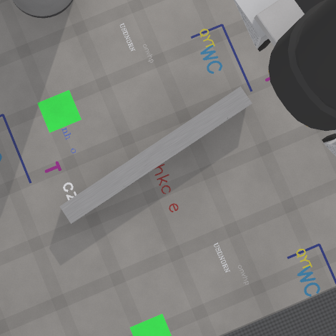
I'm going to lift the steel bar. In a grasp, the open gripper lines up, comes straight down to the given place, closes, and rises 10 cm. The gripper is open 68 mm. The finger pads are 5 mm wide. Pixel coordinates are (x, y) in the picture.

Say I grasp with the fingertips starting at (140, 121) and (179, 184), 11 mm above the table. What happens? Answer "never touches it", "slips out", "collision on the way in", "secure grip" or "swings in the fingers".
secure grip
